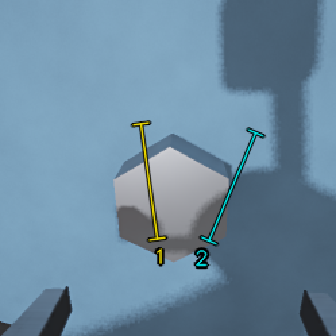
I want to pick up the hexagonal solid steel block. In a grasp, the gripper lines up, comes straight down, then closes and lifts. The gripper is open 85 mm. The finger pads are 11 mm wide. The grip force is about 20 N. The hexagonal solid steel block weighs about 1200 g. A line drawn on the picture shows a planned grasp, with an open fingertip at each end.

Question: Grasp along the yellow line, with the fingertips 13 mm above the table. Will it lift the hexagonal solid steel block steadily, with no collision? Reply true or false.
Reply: false
